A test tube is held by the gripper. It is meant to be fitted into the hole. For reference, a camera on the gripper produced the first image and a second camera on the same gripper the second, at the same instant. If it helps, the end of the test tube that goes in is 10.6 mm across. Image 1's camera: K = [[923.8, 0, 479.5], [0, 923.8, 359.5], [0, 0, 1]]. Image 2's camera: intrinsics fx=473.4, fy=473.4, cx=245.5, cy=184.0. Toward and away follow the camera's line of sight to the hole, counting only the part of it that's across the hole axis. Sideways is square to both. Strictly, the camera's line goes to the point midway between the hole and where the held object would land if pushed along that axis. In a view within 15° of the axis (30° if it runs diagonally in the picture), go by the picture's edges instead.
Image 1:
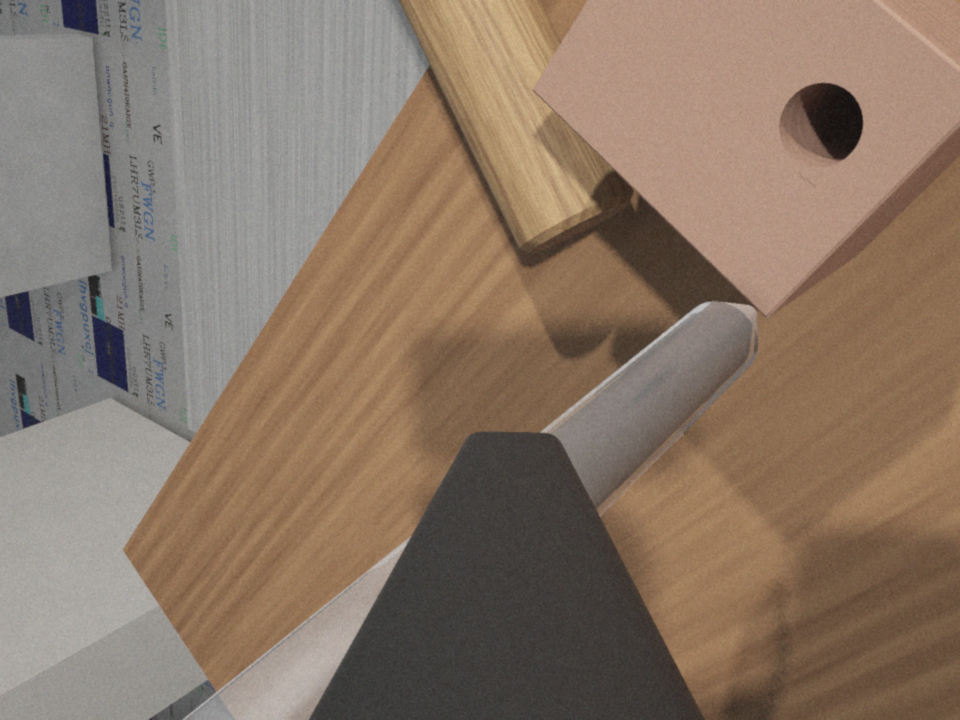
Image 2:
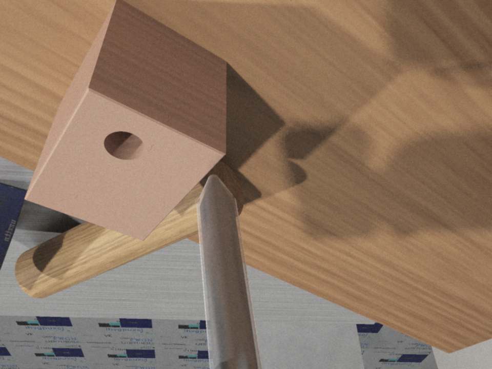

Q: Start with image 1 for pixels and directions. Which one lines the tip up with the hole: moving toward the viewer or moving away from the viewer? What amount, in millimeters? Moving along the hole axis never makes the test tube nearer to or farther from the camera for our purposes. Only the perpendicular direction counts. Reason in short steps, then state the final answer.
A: Image 1: tip at [747, 313], hole at [820, 125]
Image 2: tip at [213, 177], hole at [124, 146]
Let g be the gap along the axis, d the offset away from image 1's camera, and s the offset downward in image 1
s ≈ 18.8 mm
In image 1 it looks 14.9 mm out along the axis: 0.31 g + 0.93 d - 0.21 s = 14.9
In image 2 it looks 3.3 mm out along the axis: 0.71 g + 0.42 d - 0.56 s = 3.3
Solving: g = 9.3 mm, d = 17.2 mm
So: Toward, 17.2 mm
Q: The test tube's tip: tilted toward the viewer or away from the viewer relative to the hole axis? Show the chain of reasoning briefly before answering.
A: Tip at [747, 313]
50 mm back along its center line: [557, 484]
If it were straight, that would be at [559, 438]
The difference has a component of 23.9 px away from the viewer
At about 7.61 px/mm, that's 23.9 / 7.61 = 3.1 mm
Its back end leans asin(3.1 / 50) = 4° that way, so its tip points toward the viewer
So: Toward
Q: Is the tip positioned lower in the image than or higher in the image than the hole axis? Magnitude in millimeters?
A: Lower, 18.8 mm
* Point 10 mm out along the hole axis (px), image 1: [795, 133]
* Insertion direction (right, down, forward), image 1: [0.60, -0.29, 0.75]
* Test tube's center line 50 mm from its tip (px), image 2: [234, 353]
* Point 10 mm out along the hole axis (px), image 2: [118, 171]
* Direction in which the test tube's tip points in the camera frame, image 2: [-0.13, -0.74, 0.65]
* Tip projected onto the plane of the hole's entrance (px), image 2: [214, 154]
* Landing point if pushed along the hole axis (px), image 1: [771, 298]
